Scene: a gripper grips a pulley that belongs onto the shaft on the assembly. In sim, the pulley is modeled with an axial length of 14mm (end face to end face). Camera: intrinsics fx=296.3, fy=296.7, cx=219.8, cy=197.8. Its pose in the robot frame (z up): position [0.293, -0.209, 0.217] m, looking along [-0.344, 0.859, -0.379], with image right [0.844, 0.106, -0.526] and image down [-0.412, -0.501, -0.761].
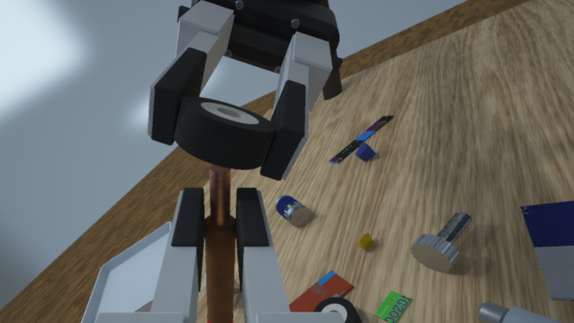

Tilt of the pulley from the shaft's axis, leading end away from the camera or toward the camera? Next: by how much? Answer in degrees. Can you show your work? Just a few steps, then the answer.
Leading end at x=219, y=149
10 mm back along its center line: x=226, y=123
If it were straight, that would be at x=219, y=122
The difference has a component of 0.3 px away from the camera
At about 0.81 px/mm, that's 0.3 / 0.81 = 0.4 mm
Its back end leans asin(0.4 / 10) = 2° that way, so its leading end points toward the camera
=> toward, 2 deg
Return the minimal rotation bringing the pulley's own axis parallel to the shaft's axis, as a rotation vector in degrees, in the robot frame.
[3, -16, -2]
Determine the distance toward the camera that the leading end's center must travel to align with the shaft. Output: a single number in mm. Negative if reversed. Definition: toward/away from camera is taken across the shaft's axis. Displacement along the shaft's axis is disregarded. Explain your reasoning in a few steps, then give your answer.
Leading end at x=219, y=149, shaft at x=220, y=167
Gap along the axis ≈ 8.8 mm
Pushed straight on, it lands at x=219, y=171
Its miss has a component of 3.1 px toward the camera
Scale that way ≈ 1.08 px/mm
Offset = 3.1 / 1.08 = 2.9 mm
=> -2.9
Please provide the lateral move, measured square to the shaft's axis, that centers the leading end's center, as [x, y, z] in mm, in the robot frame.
[0.1, 2.9, -0.1]
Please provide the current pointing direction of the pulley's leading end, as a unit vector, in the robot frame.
[-0.74, -0.06, -0.67]
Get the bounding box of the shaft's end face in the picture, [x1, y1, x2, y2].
[209, 163, 231, 172]
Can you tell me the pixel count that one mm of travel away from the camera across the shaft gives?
1.1
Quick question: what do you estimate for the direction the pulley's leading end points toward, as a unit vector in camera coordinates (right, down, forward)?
[-0.28, 0.85, 0.45]
